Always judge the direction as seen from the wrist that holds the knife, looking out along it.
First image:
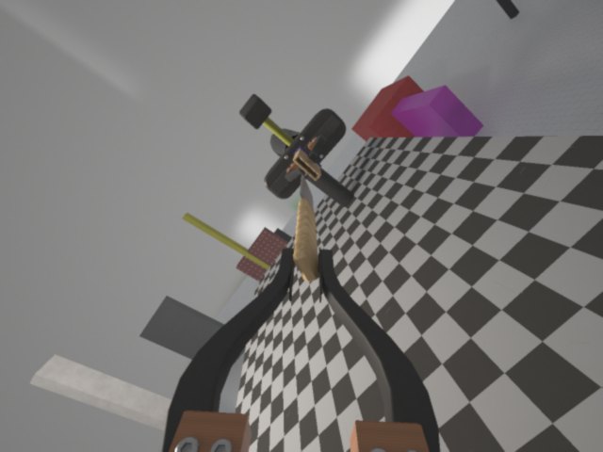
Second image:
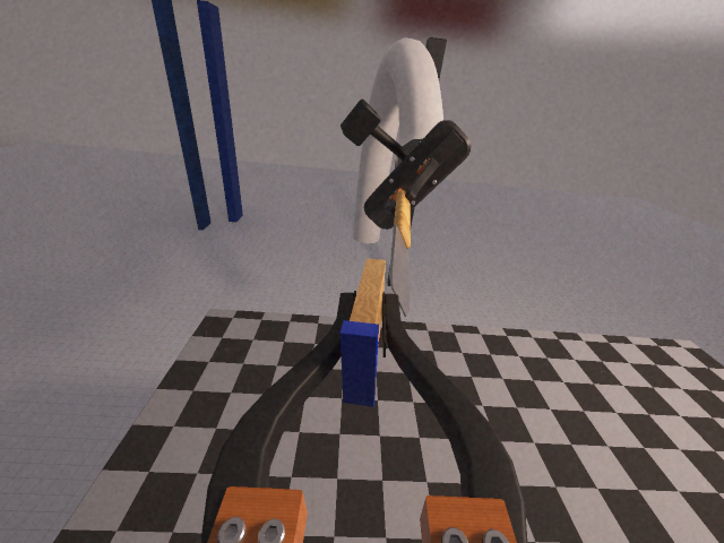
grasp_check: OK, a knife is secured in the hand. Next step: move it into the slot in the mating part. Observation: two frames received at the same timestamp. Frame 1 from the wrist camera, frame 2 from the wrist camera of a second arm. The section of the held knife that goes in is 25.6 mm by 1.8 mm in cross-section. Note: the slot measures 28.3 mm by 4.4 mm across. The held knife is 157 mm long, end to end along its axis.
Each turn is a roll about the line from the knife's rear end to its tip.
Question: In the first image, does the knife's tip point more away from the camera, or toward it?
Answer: Away

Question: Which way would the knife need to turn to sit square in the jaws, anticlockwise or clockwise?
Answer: Clockwise

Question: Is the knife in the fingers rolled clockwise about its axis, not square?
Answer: No
